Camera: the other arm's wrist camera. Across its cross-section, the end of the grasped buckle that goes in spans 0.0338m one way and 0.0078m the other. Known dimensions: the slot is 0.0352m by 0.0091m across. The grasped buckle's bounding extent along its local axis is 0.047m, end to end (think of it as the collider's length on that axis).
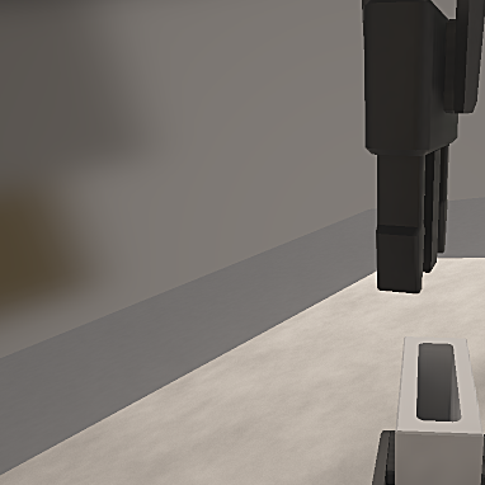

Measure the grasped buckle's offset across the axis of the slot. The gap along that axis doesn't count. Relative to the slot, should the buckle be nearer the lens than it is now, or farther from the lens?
Farther
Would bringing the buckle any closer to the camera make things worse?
Yes
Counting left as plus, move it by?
-5.4 mm
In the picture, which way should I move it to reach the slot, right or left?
right
